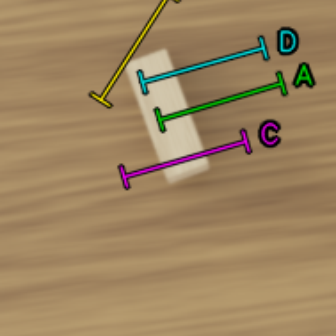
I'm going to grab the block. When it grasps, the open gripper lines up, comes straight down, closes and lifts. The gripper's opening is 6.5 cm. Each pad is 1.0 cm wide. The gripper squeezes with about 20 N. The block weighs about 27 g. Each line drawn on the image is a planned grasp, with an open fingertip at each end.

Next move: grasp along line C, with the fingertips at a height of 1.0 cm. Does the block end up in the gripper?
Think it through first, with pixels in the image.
Open fingertips: (124, 177) and (246, 141)
Way in: clear.
The fingers overlap it by 2.3 cm from their tips.
Width at the pads: 2.2 cm
Once gripped, the pads press on it about 5° from head-on.
Weight: about 27 g
Center of mass: (167, 117), 2.3 cm horizontally from the middle of where it's gripped
The pads can hold that.
Answer: Yes.
